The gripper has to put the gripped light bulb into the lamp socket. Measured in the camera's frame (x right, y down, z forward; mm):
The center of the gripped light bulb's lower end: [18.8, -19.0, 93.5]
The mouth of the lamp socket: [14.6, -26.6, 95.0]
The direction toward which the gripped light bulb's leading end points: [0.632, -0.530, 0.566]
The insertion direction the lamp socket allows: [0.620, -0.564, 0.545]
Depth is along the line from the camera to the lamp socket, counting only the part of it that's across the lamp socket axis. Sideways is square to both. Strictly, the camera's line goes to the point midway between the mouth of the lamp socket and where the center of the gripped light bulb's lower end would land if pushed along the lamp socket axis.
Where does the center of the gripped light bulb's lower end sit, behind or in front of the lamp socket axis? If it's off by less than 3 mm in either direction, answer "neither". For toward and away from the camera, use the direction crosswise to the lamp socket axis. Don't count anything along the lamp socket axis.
neither
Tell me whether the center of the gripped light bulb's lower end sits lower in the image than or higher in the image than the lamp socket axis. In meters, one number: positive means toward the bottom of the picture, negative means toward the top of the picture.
0.0084
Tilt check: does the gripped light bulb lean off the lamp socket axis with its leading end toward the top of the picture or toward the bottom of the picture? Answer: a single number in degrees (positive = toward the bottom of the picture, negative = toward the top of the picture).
2.0
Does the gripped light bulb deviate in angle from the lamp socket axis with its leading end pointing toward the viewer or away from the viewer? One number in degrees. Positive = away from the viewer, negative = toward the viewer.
1.3
